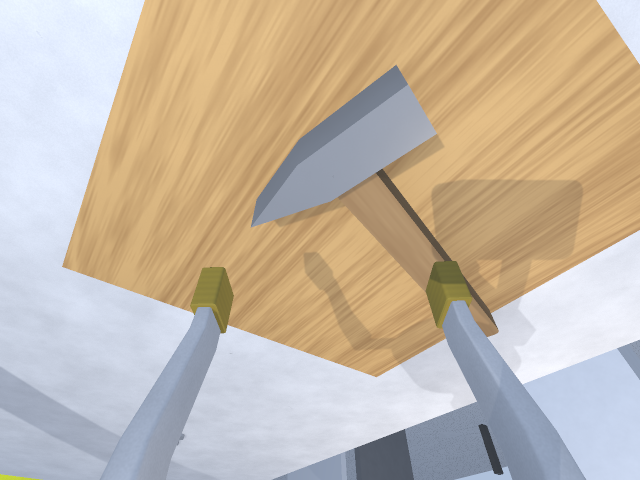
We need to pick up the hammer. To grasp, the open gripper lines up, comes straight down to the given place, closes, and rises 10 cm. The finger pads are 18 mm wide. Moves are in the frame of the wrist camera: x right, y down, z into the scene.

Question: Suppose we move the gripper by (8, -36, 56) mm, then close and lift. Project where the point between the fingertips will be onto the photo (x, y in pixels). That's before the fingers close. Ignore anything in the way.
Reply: (339, 210)

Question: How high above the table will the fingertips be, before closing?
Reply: 16 mm

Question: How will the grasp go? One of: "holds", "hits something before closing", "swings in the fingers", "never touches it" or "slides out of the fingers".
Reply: hits something before closing

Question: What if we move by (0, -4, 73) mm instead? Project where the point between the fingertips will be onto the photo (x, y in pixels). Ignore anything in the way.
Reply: (326, 260)

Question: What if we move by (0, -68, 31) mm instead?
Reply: (327, 145)

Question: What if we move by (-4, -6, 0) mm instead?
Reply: (319, 266)

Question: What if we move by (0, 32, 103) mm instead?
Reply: (325, 306)
